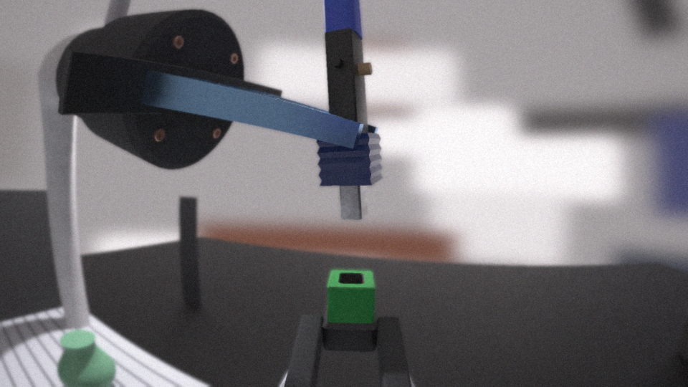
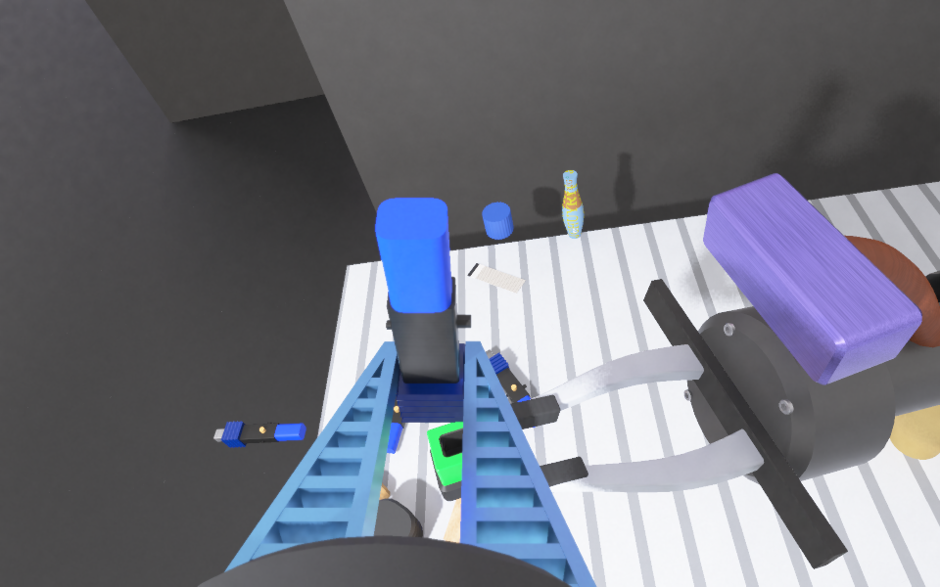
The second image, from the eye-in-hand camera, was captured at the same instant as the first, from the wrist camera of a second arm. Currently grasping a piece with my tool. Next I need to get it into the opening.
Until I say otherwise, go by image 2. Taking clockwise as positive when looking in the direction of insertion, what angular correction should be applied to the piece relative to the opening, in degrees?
-16°
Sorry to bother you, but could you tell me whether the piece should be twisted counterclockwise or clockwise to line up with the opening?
Counterclockwise
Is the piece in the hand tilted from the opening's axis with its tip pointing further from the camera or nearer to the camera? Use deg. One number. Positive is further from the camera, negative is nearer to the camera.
+5
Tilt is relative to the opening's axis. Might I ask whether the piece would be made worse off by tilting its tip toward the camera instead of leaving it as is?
No
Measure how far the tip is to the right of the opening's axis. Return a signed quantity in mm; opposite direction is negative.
-2.5
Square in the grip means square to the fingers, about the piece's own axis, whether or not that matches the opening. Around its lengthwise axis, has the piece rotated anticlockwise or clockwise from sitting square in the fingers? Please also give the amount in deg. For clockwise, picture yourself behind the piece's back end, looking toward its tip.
0°
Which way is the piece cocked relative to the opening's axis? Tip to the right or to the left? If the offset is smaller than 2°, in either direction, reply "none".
Left
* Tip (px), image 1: [355, 216]
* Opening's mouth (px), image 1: [351, 278]
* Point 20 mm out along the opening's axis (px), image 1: [353, 218]
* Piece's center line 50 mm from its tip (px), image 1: [345, 61]
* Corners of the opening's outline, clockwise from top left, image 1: [340, 272], [362, 273], [363, 283], [339, 283]
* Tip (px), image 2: [437, 412]
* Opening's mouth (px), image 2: [456, 441]
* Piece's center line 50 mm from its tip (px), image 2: [424, 314]
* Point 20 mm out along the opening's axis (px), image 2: [446, 412]
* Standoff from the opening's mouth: 20.2 mm
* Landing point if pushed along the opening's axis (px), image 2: [448, 442]
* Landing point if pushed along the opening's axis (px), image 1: [353, 275]
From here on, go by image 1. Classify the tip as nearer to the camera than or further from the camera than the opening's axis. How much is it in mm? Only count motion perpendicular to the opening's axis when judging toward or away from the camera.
Further, 2.6 mm
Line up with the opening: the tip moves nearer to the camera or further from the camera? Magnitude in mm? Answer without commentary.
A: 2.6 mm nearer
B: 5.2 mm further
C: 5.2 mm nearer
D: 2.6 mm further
A
